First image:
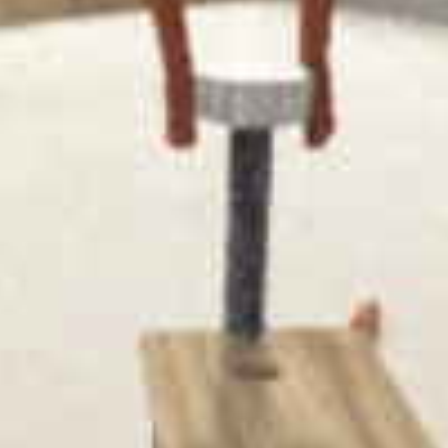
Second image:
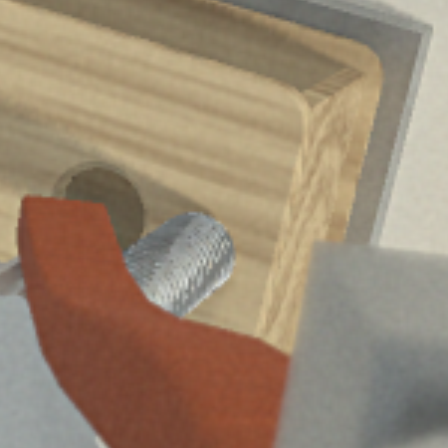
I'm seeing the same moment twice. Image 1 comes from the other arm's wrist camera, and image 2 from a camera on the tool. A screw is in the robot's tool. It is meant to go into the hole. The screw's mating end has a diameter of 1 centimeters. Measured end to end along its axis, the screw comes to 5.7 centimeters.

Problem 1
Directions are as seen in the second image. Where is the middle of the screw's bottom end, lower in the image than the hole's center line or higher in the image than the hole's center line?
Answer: Lower

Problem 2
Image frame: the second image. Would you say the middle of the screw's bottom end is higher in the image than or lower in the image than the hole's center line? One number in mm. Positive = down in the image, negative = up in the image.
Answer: 2.2

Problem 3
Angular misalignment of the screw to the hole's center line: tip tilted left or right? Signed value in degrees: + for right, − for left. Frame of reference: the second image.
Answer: 0

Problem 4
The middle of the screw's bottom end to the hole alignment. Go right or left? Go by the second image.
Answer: Left

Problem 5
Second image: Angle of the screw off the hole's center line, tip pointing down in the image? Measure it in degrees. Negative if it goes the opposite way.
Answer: 0

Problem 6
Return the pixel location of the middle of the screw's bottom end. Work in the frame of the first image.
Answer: [243, 334]

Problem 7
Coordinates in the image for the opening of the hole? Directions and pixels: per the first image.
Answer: [255, 367]

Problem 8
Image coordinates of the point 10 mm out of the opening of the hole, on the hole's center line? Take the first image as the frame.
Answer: [257, 321]

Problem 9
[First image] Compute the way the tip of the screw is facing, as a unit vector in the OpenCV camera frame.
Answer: [-0.04, 0.93, 0.36]

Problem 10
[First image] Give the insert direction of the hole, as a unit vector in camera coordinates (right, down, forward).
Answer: [-0.04, 0.93, 0.36]

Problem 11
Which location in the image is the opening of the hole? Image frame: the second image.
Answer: [98, 215]

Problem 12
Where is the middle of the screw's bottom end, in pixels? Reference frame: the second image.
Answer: [197, 250]

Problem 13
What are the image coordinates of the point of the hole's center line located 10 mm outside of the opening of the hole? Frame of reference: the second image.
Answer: [65, 234]

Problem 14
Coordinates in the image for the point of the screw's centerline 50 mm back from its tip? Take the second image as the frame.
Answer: [13, 386]

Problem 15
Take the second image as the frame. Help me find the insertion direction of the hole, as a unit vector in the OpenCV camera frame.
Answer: [0.47, -0.11, 0.88]

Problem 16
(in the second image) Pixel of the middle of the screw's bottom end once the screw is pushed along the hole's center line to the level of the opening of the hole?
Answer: [203, 246]

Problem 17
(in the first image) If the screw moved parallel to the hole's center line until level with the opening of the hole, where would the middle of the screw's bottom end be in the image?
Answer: [243, 342]

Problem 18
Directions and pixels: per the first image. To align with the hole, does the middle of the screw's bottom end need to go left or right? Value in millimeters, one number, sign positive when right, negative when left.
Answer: 2.9
